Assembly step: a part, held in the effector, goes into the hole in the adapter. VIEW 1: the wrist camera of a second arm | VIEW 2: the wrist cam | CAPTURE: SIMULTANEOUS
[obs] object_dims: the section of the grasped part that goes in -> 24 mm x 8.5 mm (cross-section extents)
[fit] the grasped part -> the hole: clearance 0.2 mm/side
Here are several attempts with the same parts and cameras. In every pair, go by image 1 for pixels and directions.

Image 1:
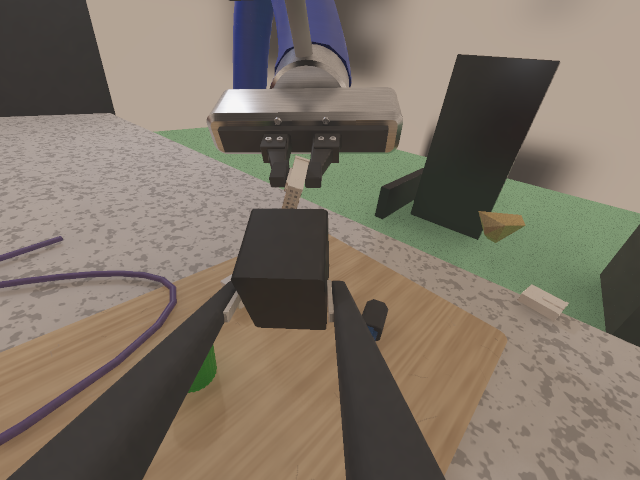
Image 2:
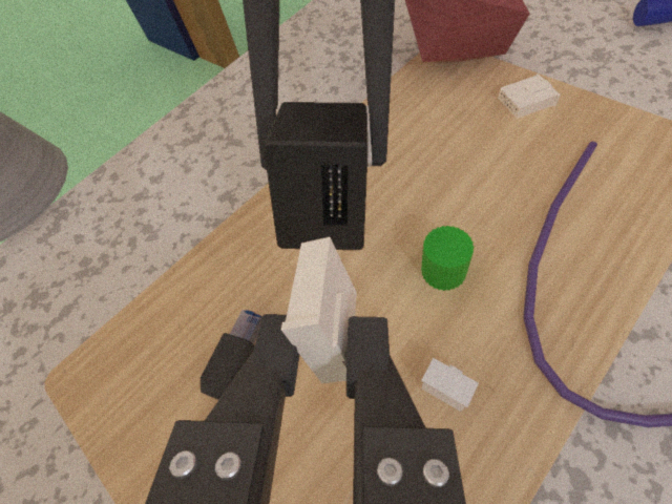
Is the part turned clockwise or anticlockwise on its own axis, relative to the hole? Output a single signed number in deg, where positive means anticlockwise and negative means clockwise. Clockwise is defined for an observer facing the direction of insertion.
18.9

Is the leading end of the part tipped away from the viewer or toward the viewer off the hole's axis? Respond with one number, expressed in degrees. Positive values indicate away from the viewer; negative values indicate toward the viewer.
-3.3

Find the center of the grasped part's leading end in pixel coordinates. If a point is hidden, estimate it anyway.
(290, 203)

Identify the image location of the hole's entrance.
(281, 236)

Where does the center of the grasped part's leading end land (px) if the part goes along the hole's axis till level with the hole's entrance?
(283, 244)

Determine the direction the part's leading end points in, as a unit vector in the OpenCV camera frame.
[-0.09, 0.72, -0.68]

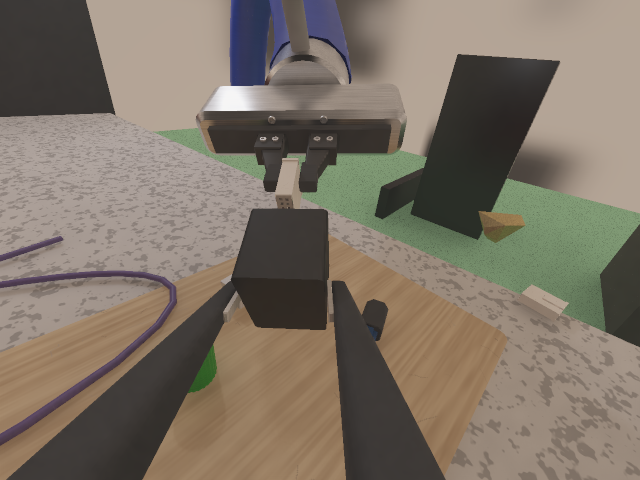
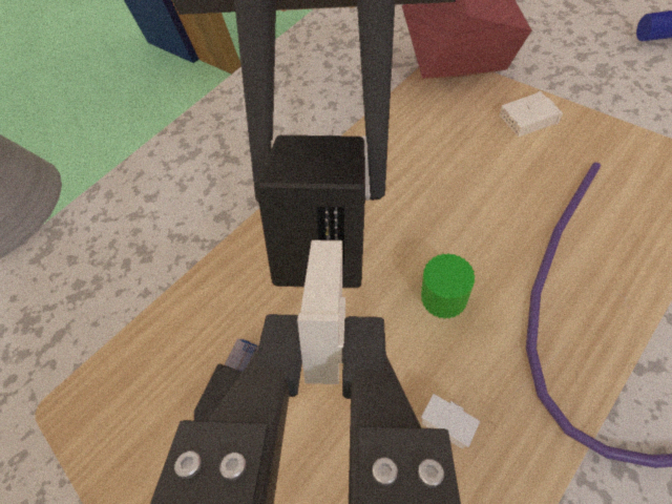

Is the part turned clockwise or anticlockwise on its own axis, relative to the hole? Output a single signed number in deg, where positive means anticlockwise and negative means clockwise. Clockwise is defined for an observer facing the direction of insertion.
0.0

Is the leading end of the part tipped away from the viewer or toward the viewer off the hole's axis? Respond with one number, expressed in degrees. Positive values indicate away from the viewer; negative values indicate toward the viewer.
0.0

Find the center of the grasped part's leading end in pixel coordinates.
(286, 212)

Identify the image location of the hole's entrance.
(281, 236)

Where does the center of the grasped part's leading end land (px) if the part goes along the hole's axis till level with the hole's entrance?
(281, 236)

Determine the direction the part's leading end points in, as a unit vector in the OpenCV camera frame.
[-0.06, 0.77, -0.64]

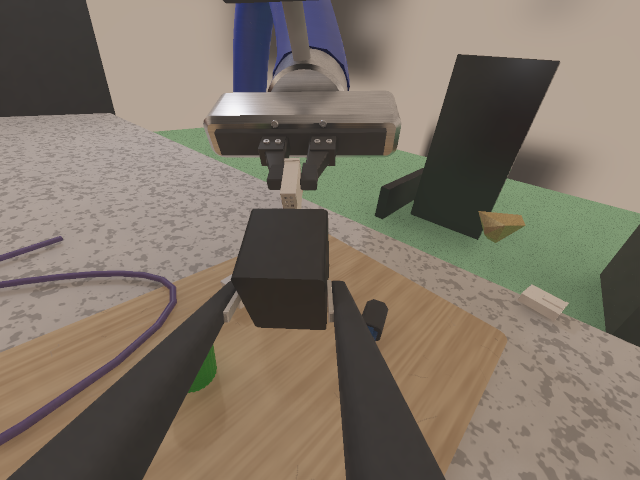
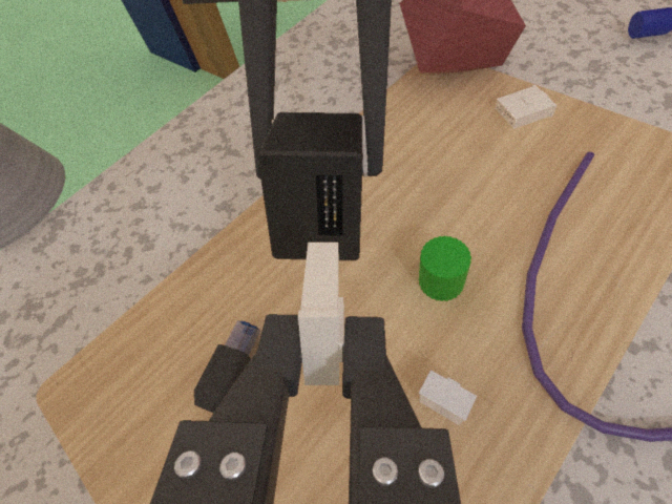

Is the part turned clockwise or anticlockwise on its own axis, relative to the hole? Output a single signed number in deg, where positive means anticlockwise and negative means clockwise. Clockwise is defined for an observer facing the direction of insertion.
0.0

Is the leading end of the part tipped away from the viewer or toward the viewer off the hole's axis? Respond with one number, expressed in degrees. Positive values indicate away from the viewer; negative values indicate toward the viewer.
1.3

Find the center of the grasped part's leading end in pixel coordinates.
(290, 209)

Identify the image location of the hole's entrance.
(281, 236)

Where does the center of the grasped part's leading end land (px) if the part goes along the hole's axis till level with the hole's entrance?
(284, 245)

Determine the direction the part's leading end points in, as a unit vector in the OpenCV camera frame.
[-0.02, 0.79, -0.61]
